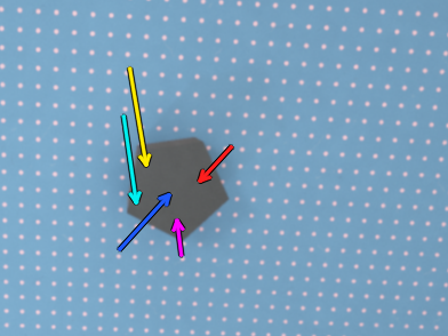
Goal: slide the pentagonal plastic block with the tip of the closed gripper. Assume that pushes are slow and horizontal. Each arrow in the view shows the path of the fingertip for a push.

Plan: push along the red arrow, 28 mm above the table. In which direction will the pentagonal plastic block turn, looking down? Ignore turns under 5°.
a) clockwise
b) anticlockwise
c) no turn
a
